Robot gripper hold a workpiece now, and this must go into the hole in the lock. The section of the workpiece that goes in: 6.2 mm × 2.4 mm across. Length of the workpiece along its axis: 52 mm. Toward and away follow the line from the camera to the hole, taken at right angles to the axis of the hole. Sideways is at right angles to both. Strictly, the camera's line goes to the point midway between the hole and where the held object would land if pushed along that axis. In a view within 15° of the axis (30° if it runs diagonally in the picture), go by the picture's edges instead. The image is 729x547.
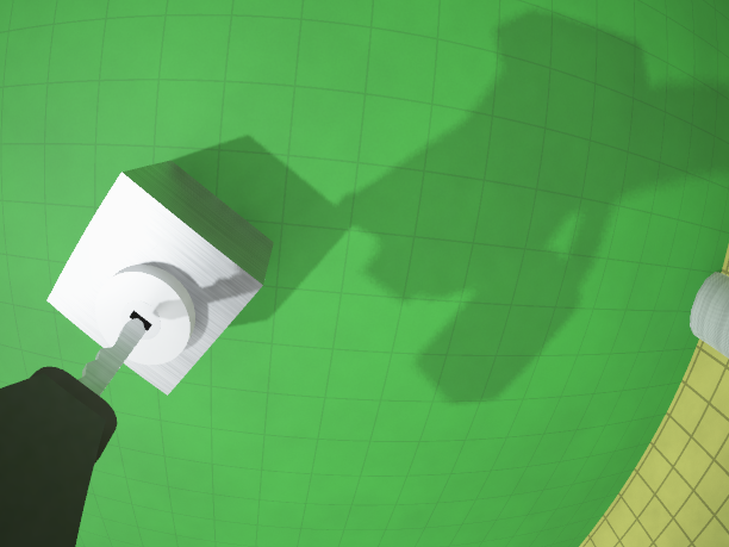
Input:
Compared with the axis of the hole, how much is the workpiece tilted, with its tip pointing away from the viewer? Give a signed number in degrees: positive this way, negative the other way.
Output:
2
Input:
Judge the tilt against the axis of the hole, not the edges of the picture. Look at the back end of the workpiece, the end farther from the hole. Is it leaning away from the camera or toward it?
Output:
Toward it
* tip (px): x=137, y=323
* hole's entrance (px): x=140, y=320
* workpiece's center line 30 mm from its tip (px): x=90, y=382
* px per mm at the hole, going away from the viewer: 2.9
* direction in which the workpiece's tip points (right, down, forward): [0.00, -0.24, 0.97]
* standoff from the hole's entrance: 5.6 mm
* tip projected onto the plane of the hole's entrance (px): x=144, y=314
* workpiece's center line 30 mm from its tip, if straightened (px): x=88, y=385
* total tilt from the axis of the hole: 2 degrees
